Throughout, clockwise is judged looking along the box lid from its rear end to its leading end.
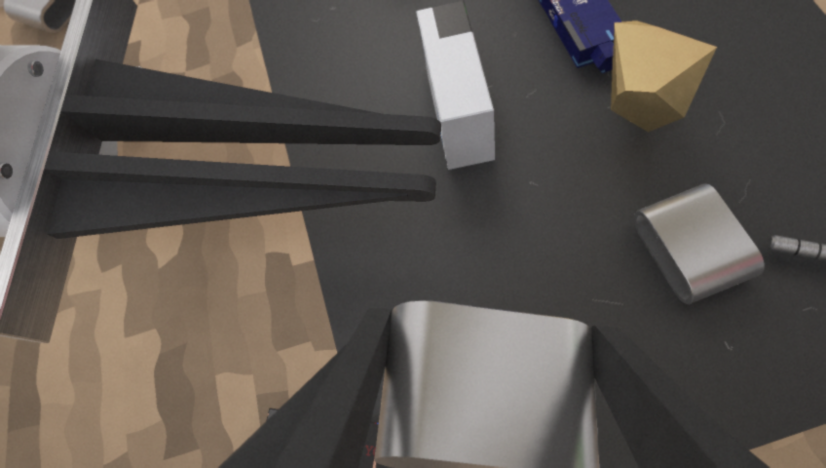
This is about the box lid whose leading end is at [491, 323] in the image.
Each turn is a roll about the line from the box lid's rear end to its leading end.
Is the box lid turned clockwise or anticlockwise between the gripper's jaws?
Clockwise
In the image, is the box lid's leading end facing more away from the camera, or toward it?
Away
